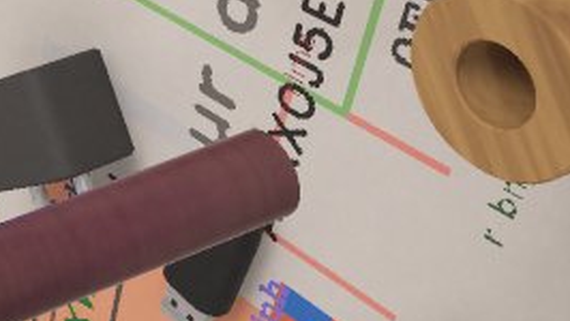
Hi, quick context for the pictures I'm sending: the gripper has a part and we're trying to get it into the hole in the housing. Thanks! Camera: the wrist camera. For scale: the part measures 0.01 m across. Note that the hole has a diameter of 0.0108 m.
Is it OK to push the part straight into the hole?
Yes. It's lined up and straight, so slide it straight in.

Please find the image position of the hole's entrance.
(491, 86)

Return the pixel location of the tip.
(267, 172)

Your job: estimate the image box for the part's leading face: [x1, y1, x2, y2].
[236, 128, 300, 216]

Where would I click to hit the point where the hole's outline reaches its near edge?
(526, 72)

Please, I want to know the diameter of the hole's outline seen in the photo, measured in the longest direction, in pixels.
97 px

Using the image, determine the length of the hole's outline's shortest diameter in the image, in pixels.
70 px

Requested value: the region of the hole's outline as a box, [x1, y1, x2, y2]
[453, 41, 533, 130]

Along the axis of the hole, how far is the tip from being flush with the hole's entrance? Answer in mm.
32 mm

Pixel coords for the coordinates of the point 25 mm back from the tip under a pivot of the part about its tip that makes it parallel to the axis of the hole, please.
(67, 250)

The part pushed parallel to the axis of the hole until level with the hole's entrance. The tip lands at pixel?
(492, 84)
